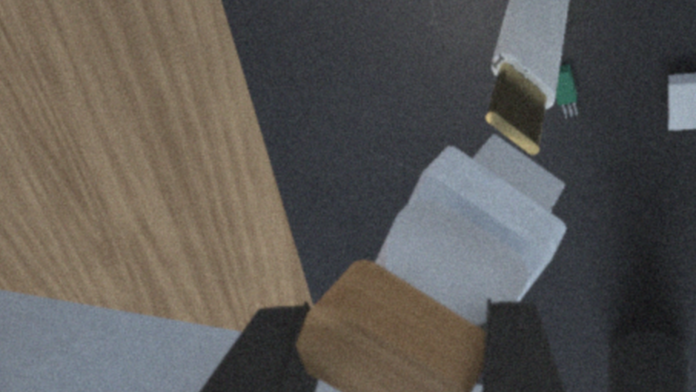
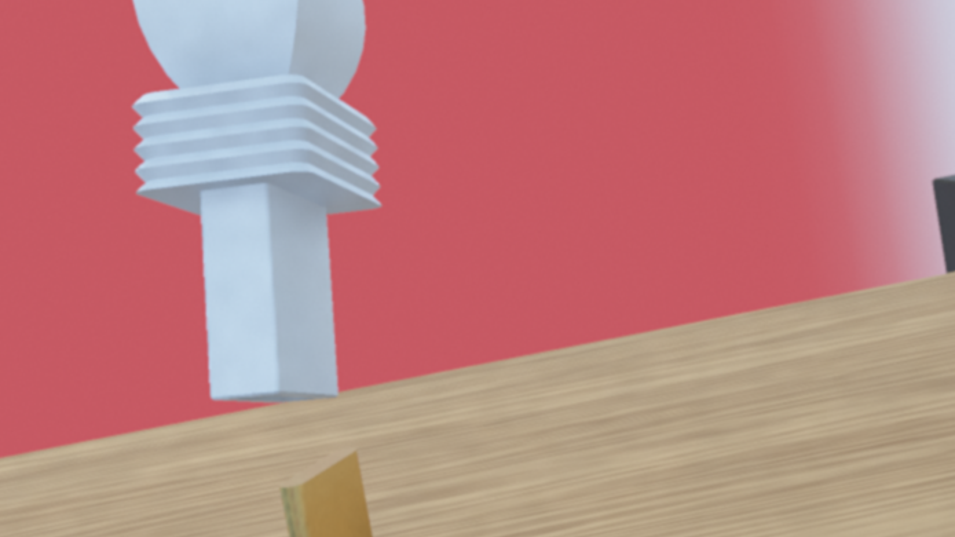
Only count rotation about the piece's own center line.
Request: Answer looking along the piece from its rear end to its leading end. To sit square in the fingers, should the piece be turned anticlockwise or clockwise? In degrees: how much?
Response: 31 degrees anticlockwise

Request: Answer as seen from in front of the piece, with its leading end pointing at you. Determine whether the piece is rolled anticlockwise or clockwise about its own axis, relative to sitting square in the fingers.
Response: Anticlockwise

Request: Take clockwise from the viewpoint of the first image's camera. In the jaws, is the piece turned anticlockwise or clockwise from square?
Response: Clockwise
